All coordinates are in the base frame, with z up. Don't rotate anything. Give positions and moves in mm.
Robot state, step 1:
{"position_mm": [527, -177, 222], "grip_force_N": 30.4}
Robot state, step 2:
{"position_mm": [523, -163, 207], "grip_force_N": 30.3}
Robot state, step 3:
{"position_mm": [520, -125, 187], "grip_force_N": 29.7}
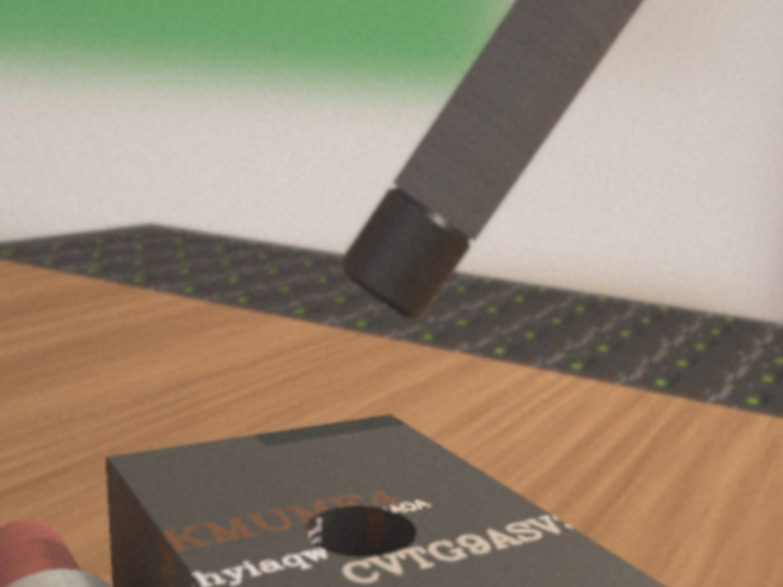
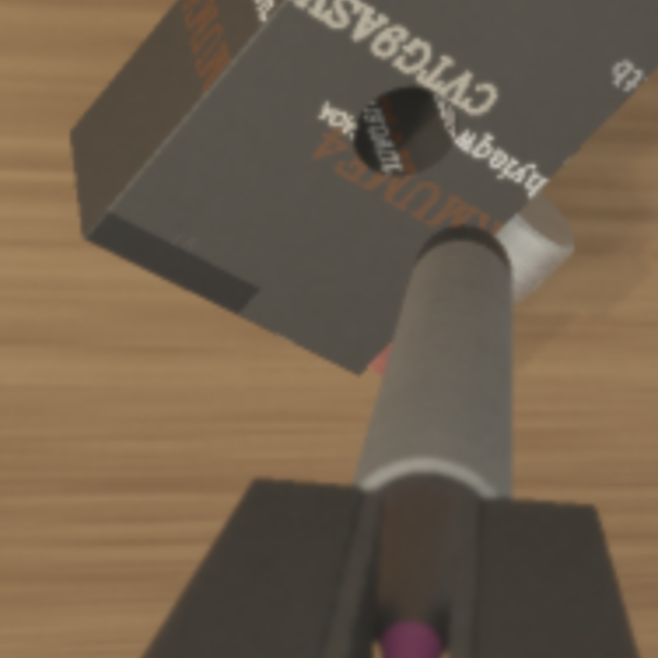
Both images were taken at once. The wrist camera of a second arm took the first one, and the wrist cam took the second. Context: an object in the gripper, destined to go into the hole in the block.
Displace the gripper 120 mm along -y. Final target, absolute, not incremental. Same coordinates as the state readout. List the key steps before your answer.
Now at [520, -125, 187]
Move by [0, -120, 0]
x: 520 + 0 = 520
y: -125 - 120 = -245
z: 187 + 0 = 187
Answer: [520, -245, 187]
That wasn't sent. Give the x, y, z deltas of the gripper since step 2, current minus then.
[-3, 38, -20]
